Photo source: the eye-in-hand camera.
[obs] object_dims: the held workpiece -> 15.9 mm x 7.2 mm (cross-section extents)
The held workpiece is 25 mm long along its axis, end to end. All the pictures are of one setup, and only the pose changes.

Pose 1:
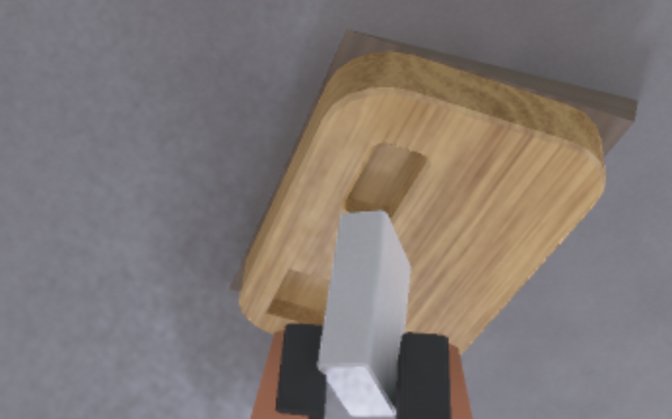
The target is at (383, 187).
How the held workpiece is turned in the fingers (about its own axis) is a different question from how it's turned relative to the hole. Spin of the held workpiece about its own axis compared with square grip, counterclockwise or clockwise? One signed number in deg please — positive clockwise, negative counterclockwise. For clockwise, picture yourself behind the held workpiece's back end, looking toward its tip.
-20
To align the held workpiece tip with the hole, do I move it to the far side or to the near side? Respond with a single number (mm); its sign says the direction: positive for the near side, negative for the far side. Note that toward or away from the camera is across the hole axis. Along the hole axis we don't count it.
1.7
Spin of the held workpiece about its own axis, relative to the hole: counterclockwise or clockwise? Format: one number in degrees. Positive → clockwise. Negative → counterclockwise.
-37
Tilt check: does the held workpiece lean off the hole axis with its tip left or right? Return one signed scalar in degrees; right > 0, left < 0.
2
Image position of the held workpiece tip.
(376, 240)

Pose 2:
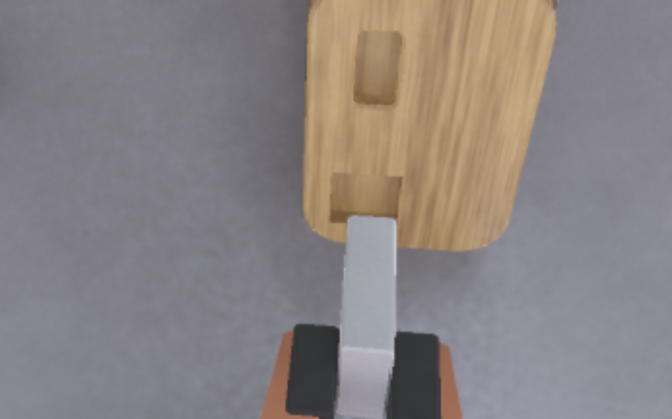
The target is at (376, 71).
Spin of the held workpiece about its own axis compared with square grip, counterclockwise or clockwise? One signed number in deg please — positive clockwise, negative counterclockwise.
0
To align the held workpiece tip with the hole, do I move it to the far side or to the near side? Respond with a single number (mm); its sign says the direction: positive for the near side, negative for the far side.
0.0
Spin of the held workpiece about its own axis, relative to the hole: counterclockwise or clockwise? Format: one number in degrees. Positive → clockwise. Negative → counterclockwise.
0
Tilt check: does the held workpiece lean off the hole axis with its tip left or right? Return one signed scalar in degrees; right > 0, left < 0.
0
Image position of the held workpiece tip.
(368, 251)

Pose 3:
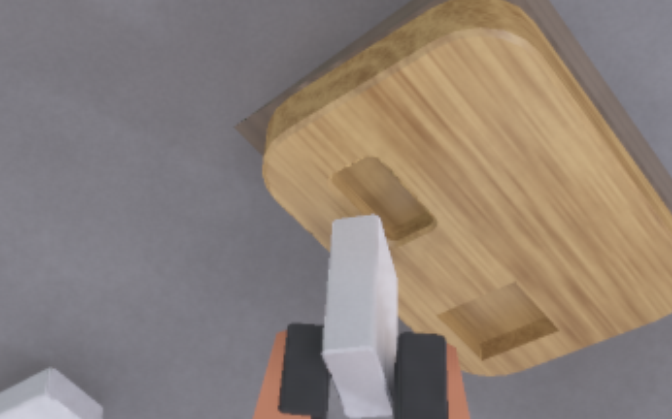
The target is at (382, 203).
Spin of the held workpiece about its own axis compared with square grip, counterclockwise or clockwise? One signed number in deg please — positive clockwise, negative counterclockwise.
-16
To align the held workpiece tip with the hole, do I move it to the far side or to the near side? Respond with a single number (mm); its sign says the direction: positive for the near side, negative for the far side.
7.2
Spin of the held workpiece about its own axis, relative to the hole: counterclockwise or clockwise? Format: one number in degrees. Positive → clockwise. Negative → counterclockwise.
24
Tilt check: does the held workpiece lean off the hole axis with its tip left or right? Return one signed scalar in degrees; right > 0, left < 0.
1
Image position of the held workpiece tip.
(365, 251)

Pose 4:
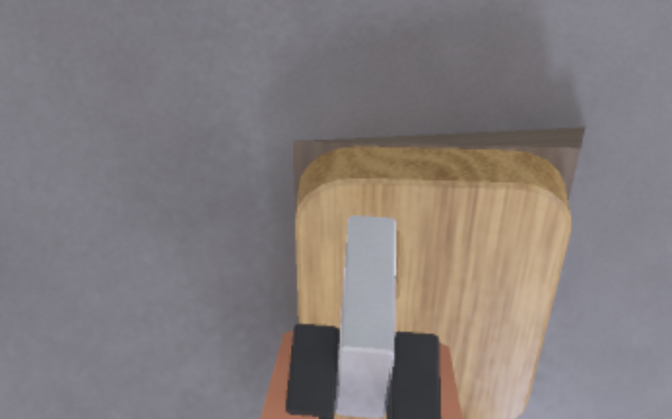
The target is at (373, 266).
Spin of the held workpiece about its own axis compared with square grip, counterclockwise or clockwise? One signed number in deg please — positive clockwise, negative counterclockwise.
0
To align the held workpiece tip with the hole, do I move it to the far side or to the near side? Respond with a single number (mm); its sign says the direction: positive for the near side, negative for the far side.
-13.3
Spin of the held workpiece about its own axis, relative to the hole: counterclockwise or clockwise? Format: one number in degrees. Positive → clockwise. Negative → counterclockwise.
2
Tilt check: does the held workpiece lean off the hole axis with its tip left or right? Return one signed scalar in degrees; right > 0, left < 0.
0
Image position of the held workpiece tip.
(368, 251)

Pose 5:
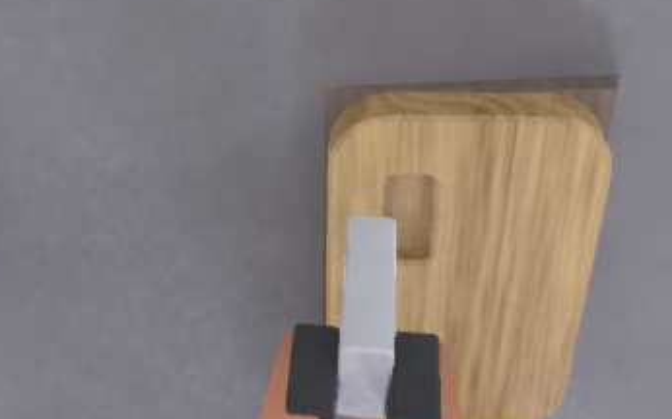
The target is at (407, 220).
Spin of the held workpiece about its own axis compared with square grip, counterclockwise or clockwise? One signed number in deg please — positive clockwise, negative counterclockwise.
0
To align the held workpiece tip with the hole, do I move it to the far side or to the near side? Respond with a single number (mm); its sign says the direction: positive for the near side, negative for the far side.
-2.5
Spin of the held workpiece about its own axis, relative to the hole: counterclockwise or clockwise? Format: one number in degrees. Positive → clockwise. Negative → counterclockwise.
2
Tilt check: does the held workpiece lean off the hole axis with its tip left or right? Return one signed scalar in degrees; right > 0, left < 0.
3
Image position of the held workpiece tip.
(368, 251)

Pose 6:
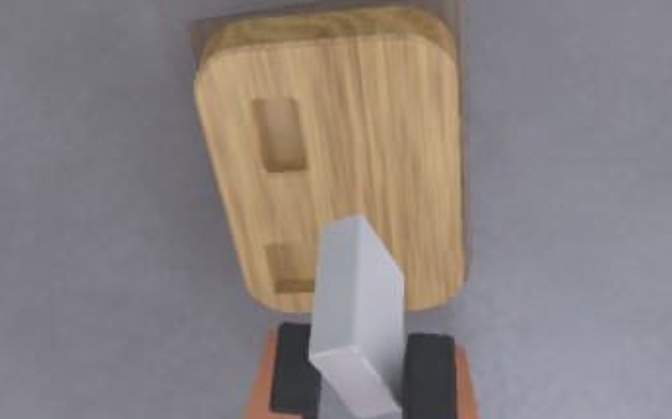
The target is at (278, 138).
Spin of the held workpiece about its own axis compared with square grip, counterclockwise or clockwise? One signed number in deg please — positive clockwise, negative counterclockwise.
-30
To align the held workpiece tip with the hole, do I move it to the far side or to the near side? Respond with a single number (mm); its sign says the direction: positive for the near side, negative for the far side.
-1.4
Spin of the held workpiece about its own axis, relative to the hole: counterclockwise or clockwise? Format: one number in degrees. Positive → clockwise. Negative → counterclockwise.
-21
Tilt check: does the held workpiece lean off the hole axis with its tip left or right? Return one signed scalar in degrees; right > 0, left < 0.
0
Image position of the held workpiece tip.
(363, 250)

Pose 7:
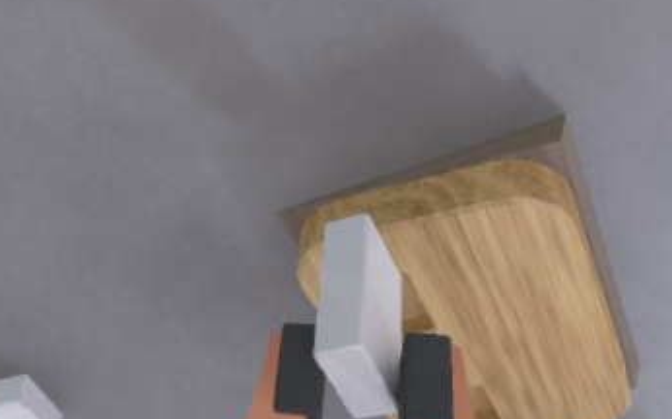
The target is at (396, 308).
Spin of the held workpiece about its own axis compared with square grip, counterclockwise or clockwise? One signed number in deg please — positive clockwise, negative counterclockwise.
-24
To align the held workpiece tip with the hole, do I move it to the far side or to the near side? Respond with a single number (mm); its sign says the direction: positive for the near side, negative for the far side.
-15.7
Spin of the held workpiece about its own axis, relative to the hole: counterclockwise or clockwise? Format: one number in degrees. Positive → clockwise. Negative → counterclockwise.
0
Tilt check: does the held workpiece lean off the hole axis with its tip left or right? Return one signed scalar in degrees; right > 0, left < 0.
1
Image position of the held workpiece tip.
(364, 251)

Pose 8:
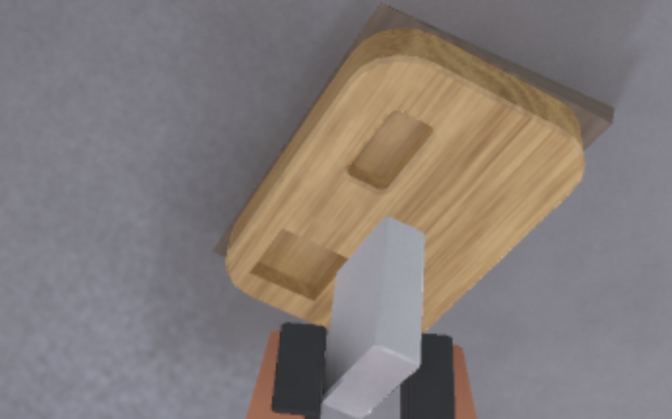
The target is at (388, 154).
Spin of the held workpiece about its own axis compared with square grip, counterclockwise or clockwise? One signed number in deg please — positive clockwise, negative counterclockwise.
27
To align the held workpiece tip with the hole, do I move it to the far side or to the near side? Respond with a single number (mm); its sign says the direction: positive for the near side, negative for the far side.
0.4
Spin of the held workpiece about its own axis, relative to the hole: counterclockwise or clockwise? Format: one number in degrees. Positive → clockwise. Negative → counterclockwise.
0
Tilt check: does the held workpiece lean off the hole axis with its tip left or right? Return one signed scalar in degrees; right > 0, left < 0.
0
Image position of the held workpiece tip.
(379, 254)
